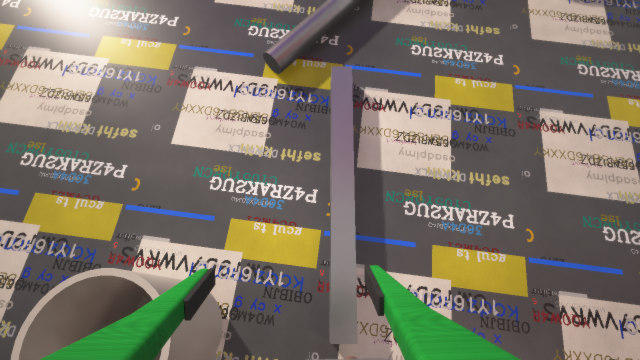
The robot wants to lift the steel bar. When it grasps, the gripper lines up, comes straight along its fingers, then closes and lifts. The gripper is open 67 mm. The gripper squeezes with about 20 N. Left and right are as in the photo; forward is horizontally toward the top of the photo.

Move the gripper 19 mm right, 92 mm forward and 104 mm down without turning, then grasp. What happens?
It's held firmly, and lifts cleanly.

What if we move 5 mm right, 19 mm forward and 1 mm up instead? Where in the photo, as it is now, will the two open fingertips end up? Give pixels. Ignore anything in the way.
(229, 234) and (372, 232)

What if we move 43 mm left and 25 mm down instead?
(144, 279) and (274, 276)
